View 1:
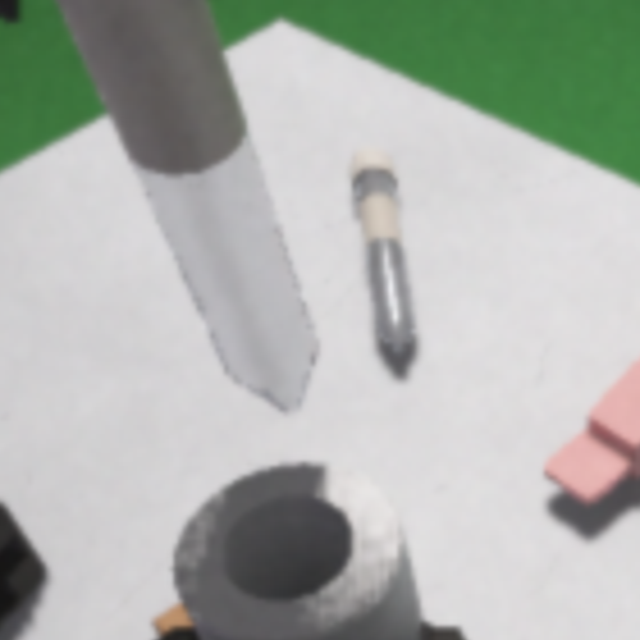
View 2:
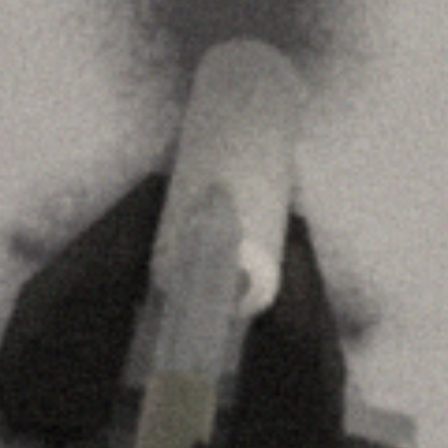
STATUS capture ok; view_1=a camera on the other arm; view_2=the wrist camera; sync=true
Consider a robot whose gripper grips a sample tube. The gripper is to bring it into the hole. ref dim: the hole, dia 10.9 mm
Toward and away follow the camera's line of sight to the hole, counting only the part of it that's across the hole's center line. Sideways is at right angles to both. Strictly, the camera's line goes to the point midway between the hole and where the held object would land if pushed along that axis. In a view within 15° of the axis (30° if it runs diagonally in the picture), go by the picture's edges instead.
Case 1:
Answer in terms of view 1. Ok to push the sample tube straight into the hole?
Not yet. Tilt the sample tube's tail end 2 degrees right and 6 degrees away from the camera, pivoting on its tip. Move the sample tube 4 mm left and 15 mm towards the camera. Then guide it straight in.
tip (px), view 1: [290, 404]
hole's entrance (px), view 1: [288, 546]
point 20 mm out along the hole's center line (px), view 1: [221, 368]
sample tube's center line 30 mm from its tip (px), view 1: [182, 126]
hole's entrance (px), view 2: [214, 279]
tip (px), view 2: [219, 200]
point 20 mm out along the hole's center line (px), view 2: [195, 385]
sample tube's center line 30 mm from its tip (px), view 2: [182, 391]
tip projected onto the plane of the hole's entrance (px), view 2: [220, 199]
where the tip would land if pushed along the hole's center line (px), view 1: [291, 406]
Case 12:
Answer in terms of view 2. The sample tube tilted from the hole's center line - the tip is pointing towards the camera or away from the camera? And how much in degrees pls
towards, 7 degrees
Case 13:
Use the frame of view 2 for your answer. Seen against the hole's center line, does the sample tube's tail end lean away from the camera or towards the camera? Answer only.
away
